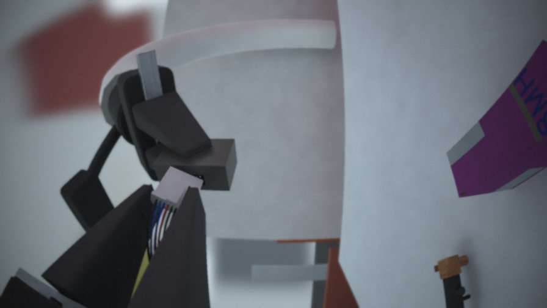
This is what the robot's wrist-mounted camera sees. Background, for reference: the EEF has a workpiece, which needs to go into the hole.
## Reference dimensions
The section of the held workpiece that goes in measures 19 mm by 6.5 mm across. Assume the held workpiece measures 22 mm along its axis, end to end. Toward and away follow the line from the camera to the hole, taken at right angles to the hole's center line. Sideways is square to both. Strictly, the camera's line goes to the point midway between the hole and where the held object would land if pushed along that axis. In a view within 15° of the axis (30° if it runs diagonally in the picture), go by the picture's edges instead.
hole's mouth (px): (187, 179)
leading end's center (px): (185, 177)
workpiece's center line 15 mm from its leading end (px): (175, 196)
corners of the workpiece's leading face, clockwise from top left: (170, 165), (203, 180), (200, 188), (169, 174)
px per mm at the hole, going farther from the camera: 1.3
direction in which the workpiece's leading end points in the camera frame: [0.06, -0.54, 0.84]
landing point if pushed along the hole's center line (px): (186, 174)
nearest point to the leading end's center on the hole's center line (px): (186, 181)
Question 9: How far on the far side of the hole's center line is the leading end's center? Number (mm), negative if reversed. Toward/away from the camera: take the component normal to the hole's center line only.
-2.8
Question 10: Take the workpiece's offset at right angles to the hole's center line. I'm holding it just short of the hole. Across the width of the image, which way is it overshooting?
To the left.
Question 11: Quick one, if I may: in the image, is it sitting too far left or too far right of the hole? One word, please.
left
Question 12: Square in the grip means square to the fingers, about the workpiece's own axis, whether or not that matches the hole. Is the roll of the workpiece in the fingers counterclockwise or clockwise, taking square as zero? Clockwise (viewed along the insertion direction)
clockwise
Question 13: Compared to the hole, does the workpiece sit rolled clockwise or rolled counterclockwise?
clockwise
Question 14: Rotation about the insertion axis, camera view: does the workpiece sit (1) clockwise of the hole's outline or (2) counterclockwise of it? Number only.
1
